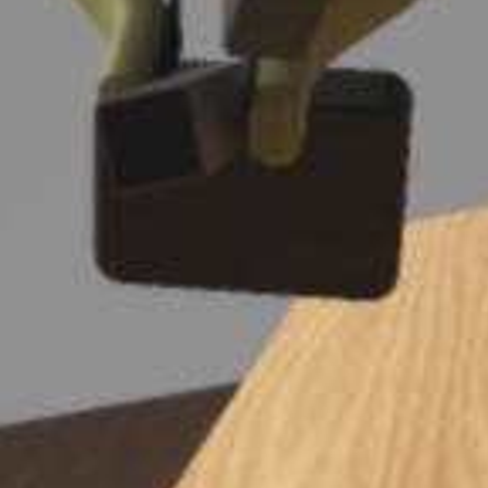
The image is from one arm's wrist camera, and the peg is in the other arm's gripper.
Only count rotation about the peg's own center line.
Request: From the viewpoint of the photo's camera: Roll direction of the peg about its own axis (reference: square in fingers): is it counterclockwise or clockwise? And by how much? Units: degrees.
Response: 16° counterclockwise
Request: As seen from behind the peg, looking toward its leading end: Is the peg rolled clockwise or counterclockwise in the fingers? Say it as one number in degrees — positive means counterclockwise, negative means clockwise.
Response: -16
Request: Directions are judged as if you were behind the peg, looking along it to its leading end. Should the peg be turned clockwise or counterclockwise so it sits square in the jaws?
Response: counterclockwise
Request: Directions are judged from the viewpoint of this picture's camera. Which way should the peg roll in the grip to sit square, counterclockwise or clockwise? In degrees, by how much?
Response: 16° clockwise
